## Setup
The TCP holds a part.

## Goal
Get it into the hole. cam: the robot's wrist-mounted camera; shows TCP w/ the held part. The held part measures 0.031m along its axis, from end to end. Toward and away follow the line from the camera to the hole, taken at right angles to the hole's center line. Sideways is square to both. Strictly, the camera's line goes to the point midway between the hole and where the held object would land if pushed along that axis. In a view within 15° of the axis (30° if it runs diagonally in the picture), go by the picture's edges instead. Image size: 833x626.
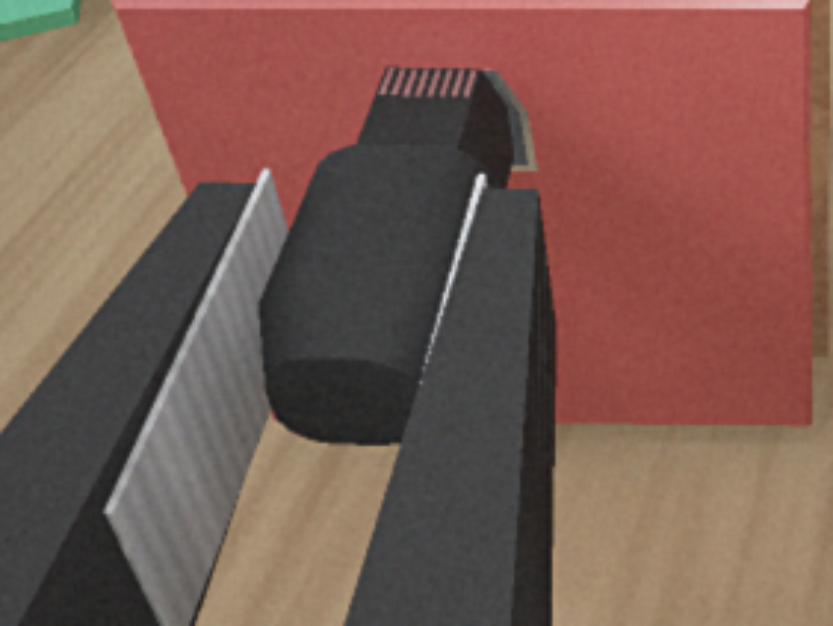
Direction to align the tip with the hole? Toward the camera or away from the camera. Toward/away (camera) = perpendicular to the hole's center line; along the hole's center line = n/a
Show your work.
Tip at (442,111), hole at (454,121)
Gap along the axis ≈ 0.1 mm
Pushed straight in, it lands at (442,109)
Its miss has a component of 8.3 px toward the camera
Scale that way ≈ 7.08 px/mm
Offset = 8.3 / 7.08 = 1.2 mm
Answer: away

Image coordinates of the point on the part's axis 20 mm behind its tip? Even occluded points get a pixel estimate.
(386,281)

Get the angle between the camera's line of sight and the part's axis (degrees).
48
